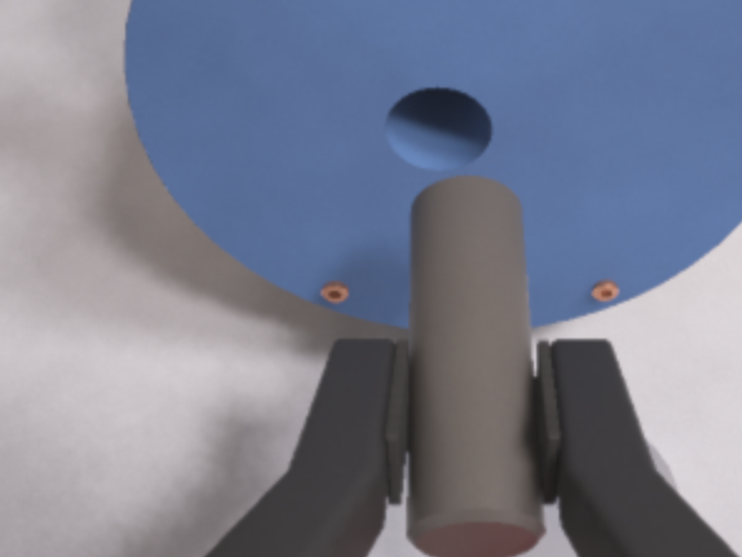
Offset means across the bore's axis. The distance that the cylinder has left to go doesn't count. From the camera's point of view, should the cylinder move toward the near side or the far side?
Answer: Toward the far side.

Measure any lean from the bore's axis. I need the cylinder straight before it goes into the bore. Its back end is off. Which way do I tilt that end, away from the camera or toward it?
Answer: Toward the camera.

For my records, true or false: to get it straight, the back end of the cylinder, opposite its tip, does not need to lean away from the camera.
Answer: True

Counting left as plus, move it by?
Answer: 5 mm

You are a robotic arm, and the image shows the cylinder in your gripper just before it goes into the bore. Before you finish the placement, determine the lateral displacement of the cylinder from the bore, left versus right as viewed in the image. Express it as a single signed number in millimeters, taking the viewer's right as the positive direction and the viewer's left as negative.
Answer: +5 mm

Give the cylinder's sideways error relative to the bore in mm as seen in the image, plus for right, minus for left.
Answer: +5 mm
